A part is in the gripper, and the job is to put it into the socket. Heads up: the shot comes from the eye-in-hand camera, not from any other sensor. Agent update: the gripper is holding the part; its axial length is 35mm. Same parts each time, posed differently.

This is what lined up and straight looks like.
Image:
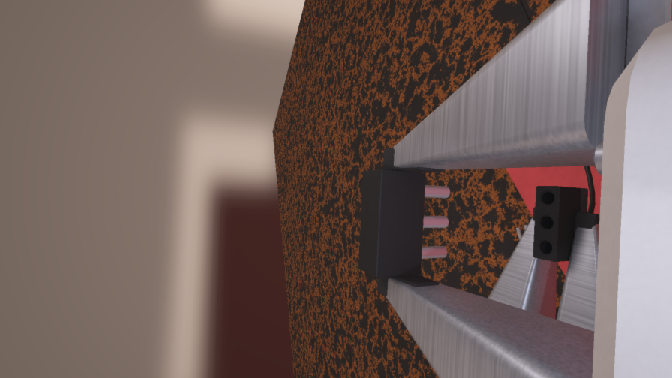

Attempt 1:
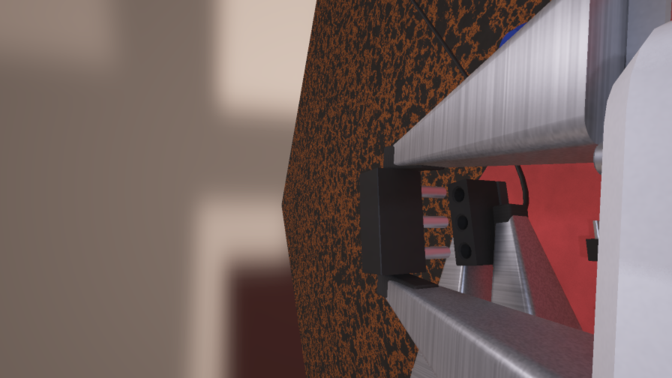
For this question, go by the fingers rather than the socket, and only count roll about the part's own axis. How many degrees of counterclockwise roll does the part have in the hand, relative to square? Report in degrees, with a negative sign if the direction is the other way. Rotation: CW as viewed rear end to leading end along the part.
9.3

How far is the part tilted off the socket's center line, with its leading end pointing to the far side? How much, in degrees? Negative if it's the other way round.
2.7

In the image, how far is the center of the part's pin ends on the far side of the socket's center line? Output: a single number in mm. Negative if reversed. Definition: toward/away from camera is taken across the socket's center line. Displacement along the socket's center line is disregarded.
-2.7

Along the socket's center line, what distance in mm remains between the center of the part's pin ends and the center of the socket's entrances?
11.3 mm

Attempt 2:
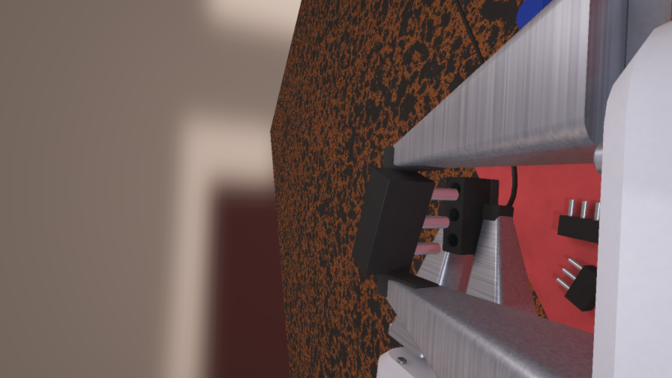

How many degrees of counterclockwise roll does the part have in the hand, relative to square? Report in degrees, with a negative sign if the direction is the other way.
-20.8

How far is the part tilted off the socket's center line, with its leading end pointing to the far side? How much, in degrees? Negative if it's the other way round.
-2.0

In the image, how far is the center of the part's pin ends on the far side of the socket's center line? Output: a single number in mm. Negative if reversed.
-15.9

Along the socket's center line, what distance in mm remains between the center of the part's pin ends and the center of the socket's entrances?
19.8 mm

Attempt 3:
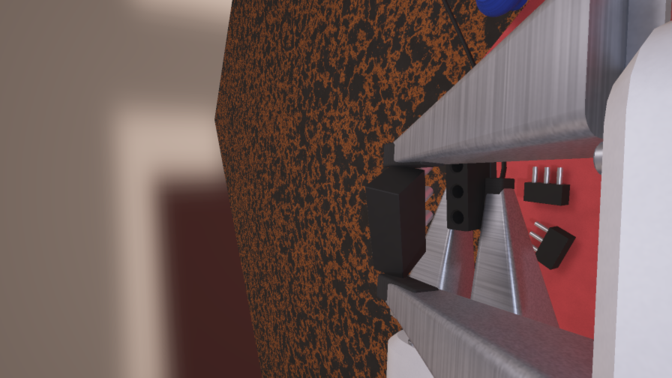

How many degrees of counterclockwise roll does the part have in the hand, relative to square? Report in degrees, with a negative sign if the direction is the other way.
-10.9

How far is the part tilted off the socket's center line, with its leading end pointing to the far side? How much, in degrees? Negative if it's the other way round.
11.4

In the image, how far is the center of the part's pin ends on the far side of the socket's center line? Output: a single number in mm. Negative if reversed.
-2.6

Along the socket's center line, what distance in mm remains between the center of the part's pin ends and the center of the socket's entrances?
22.1 mm

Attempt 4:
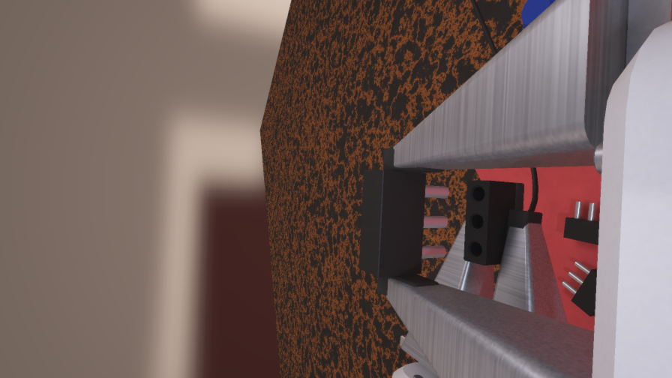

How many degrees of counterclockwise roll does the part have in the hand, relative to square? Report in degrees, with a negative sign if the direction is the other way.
0.0

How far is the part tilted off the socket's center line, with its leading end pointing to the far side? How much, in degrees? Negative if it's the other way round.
0.2

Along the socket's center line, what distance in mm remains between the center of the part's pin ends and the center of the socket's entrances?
19.1 mm

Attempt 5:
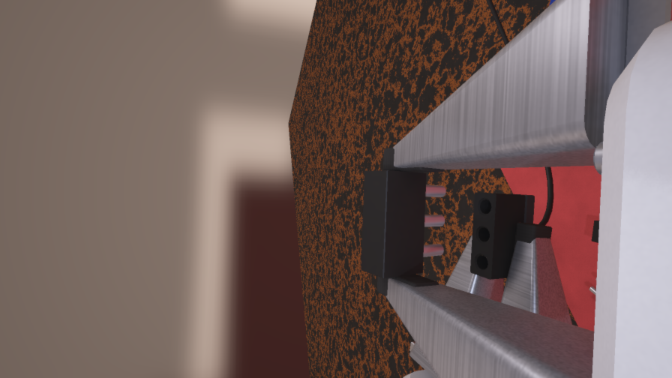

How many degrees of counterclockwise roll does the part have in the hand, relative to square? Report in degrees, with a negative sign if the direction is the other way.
0.1

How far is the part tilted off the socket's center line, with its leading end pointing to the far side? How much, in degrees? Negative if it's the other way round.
10.0

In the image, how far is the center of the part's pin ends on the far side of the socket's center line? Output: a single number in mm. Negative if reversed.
2.1

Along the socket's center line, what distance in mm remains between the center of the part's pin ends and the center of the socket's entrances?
20.5 mm

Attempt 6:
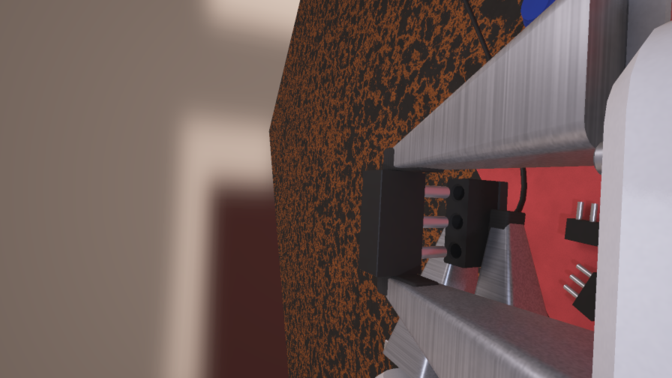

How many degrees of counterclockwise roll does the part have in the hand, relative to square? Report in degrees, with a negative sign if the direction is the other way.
0.0

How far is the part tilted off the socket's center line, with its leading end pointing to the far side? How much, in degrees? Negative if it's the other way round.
-0.1

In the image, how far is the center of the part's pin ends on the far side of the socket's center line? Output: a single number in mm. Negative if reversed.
0.0

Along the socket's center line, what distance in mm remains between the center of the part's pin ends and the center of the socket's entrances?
6.3 mm

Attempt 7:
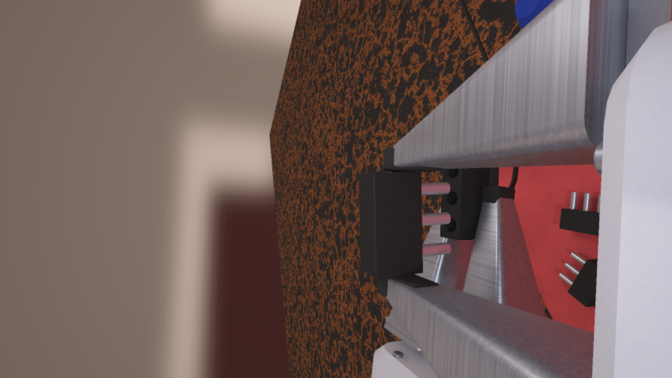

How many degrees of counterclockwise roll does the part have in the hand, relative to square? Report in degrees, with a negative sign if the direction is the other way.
-0.2

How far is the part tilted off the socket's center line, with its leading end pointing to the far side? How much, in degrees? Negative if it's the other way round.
-5.1

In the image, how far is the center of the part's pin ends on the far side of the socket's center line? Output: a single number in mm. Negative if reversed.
-10.7

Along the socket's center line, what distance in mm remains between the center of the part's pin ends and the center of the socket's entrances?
12.3 mm
